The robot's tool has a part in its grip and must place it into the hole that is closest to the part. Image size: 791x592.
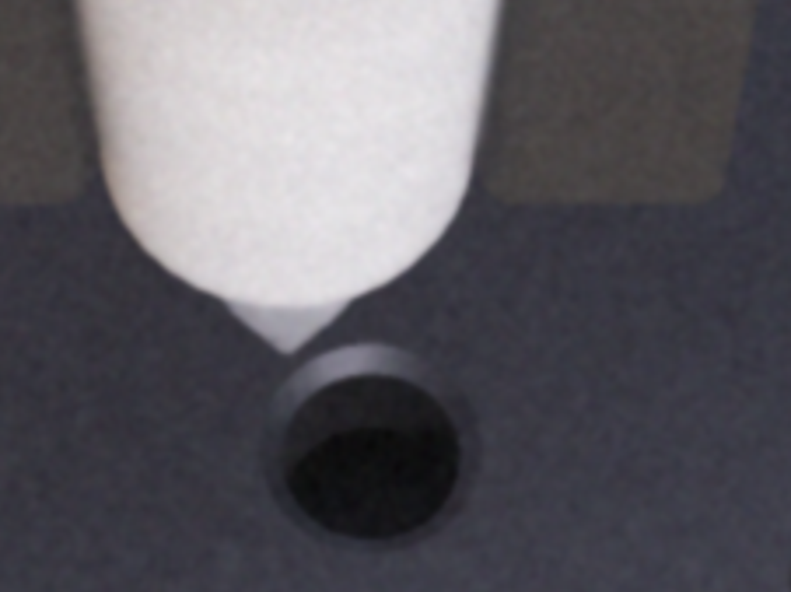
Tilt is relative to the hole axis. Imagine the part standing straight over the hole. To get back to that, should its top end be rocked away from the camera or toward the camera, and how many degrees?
Away from the camera, 2.8 degrees.
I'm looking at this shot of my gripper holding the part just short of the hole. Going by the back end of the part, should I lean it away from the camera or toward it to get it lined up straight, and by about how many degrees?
Away from the camera, 2.8°
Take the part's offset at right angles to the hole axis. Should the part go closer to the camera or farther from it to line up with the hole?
Closer
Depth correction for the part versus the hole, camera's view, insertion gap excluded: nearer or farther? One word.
nearer
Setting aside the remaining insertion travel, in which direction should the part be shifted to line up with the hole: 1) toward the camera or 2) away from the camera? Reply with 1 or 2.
1
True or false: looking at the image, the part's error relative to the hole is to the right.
False
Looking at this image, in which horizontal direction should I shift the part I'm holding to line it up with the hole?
To the right.
